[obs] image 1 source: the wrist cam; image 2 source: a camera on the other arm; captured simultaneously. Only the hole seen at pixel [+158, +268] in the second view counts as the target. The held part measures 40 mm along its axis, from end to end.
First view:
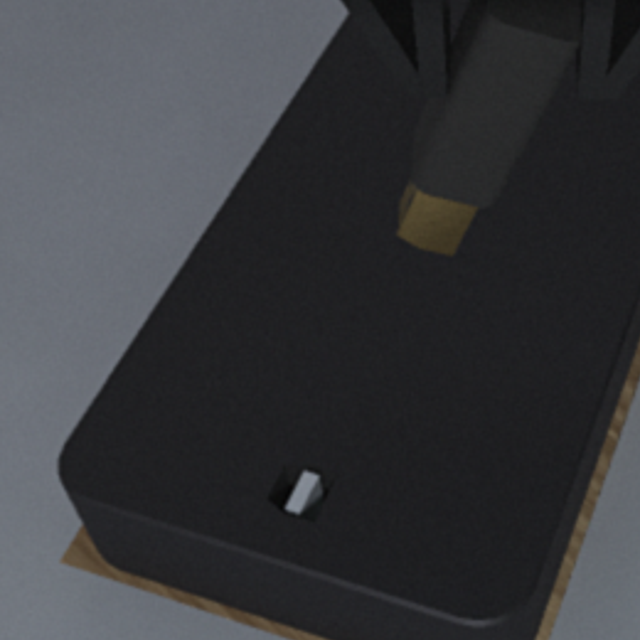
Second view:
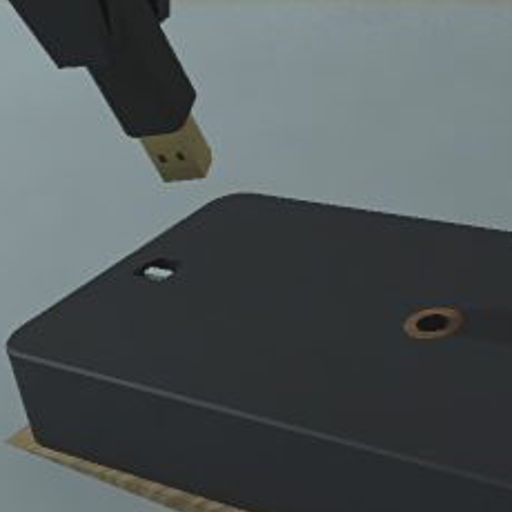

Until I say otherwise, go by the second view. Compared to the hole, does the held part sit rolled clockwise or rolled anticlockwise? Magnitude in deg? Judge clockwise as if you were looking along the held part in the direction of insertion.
anticlockwise, 18 deg

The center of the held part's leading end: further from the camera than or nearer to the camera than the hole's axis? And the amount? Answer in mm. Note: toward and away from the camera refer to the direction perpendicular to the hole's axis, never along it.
nearer, 25.7 mm

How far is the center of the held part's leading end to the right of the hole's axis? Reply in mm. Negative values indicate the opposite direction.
10.3

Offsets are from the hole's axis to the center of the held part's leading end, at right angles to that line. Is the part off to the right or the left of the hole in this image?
The right

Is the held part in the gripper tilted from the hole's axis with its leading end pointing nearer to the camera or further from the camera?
further

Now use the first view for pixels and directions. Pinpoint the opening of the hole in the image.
(301, 489)

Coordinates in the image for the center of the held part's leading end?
(426, 225)

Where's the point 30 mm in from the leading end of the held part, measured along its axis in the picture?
(504, 62)

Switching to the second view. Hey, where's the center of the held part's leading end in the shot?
(191, 166)

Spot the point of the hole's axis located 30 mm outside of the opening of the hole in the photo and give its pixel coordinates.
(122, 128)

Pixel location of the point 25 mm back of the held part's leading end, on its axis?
(129, 57)

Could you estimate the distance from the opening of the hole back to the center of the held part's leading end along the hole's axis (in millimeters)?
29.3 mm

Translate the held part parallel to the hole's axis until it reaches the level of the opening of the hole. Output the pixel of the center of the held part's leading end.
(226, 313)

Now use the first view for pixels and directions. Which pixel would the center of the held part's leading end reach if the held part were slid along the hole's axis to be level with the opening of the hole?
(434, 363)

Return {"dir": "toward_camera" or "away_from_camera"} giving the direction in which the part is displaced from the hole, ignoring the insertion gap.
{"dir": "away_from_camera"}

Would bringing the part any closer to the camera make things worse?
No
